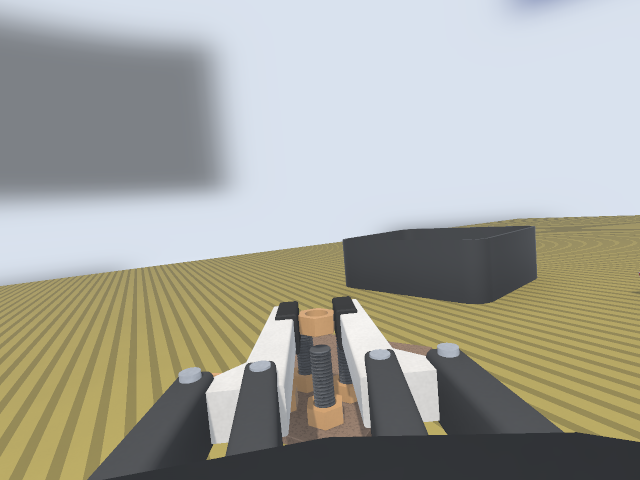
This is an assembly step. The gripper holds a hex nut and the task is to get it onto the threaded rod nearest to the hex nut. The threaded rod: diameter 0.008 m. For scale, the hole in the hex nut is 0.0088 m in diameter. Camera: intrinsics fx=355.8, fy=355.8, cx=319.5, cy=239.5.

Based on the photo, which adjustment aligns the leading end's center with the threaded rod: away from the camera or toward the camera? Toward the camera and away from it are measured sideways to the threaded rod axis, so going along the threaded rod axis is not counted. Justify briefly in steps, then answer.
Leading end at [317, 330], threaded rod at [320, 348]
Gap along the axis ≈ 5.3 mm
Pushed straight on, it lands at [318, 344]
Its miss has a component of 3.9 px away from the camera
Scale that way ≈ 1.0 px/mm
Offset = 3.9 / 1.0 = 3.9 mm
So: Toward

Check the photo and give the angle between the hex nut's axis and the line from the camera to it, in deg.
71°

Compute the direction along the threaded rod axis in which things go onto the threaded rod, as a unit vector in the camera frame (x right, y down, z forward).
[0.09, 0.99, 0.07]

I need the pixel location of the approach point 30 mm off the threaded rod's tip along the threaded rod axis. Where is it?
[312, 267]

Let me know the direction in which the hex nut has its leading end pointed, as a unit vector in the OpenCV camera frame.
[0.05, 1.00, 0.07]

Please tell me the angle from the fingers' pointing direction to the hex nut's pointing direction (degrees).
90°

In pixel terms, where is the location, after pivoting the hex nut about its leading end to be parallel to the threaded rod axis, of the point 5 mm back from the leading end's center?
[316, 317]

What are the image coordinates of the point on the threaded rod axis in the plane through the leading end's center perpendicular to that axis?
[318, 334]
